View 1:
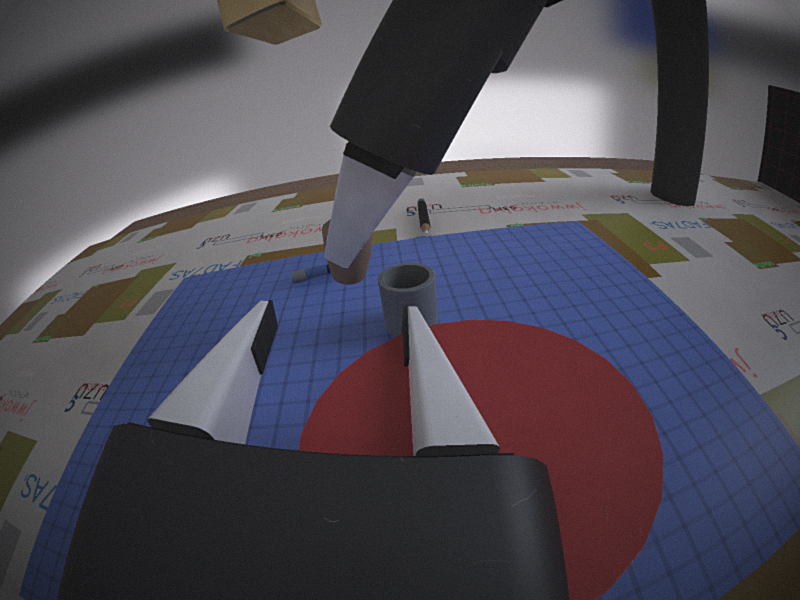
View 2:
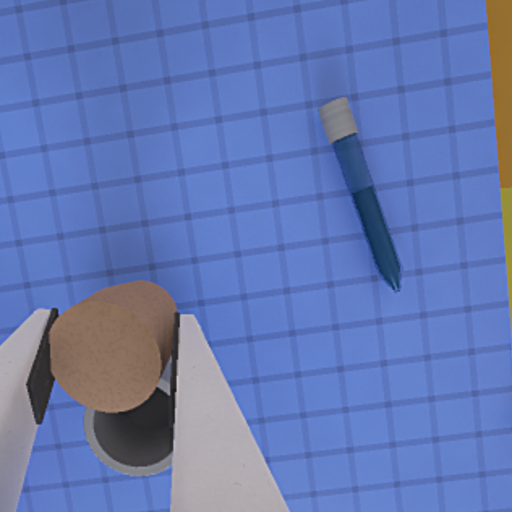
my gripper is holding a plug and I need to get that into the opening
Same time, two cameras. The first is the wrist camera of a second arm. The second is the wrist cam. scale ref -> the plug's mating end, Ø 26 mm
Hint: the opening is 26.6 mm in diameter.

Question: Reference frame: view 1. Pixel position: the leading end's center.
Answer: (348, 273)
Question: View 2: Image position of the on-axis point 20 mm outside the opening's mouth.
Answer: (122, 452)
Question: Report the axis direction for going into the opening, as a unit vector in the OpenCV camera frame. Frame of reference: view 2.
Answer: [0.05, -0.13, 0.99]
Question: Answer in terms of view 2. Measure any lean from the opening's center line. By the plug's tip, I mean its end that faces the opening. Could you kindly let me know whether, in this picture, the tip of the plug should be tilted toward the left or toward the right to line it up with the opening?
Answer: The tip should be tilted toward the left.
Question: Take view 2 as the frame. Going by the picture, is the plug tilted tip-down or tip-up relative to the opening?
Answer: tip-up
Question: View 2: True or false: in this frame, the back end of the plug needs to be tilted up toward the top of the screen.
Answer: True
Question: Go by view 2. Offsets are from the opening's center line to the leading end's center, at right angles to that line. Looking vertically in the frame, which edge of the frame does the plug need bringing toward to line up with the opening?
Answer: The bottom edge
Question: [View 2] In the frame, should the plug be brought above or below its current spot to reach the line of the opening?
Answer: Below
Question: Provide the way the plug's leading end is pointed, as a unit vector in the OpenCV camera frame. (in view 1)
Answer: [-0.06, 0.74, 0.67]
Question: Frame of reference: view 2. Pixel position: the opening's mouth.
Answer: (137, 424)
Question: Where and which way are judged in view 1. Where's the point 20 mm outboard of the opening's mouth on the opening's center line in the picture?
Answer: (402, 244)
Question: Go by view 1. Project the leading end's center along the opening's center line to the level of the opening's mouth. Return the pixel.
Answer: (349, 277)
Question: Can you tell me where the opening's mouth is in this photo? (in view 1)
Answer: (406, 276)
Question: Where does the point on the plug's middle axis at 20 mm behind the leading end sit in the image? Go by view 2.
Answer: (119, 340)
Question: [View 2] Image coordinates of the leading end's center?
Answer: (143, 314)
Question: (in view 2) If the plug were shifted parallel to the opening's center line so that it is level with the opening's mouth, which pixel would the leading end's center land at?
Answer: (145, 313)
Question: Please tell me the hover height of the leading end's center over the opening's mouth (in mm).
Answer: 2.4
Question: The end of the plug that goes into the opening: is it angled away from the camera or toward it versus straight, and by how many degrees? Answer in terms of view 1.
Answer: Away from the camera, 10°
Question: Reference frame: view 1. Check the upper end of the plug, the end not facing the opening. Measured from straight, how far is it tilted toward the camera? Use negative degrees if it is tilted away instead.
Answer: 10°
